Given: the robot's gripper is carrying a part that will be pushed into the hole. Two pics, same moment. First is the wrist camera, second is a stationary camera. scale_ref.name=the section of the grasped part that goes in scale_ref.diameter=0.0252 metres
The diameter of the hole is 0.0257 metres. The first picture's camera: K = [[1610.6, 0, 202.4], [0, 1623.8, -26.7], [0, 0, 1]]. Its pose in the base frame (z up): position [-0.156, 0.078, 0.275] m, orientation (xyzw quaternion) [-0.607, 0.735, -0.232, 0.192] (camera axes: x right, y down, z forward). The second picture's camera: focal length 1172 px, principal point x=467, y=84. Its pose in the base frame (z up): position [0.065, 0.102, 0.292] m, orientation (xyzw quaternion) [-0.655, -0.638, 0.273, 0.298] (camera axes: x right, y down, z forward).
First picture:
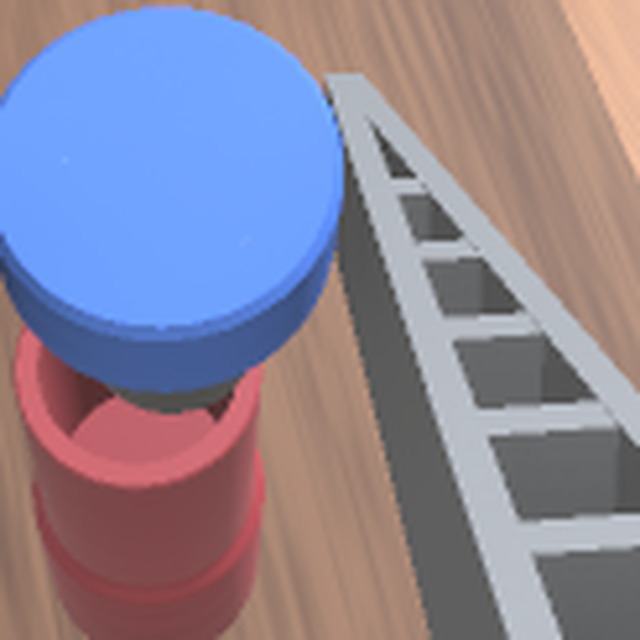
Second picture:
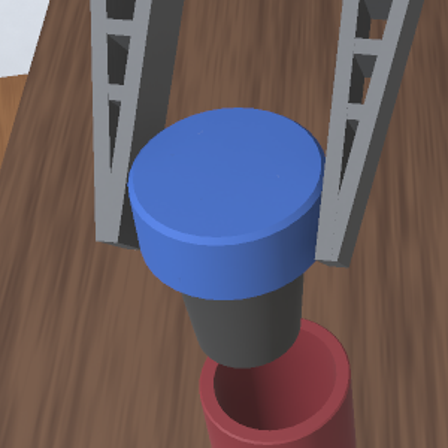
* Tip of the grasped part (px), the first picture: x=172, y=326
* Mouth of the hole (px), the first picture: x=138, y=362
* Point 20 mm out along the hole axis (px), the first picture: x=132, y=297
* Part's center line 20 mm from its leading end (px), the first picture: x=167, y=259
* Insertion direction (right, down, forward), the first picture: [0.00, 0.57, 0.82]
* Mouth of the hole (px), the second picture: x=275, y=376
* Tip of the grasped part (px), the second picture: x=248, y=325
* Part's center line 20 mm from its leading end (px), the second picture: x=240, y=259
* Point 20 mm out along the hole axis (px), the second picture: x=266, y=318
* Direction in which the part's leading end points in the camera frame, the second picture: [-0.04, 0.77, 0.64]
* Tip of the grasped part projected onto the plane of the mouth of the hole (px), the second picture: x=256, y=367
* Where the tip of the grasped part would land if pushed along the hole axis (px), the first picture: x=173, y=373
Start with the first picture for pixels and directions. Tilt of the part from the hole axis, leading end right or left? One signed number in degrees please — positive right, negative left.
+1
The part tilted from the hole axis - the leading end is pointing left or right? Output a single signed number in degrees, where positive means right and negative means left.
+1
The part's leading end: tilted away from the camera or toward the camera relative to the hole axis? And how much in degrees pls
2 degrees away
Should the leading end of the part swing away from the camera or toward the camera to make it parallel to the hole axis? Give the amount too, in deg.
2 degrees toward
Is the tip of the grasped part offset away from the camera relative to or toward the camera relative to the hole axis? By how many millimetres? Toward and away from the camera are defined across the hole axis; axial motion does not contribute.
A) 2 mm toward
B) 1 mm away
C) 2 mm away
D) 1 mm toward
A
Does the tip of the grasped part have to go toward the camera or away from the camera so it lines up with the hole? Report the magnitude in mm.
2 mm away
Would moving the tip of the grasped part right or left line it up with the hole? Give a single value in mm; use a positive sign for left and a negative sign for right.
+4
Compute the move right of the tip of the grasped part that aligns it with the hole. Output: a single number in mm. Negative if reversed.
-4
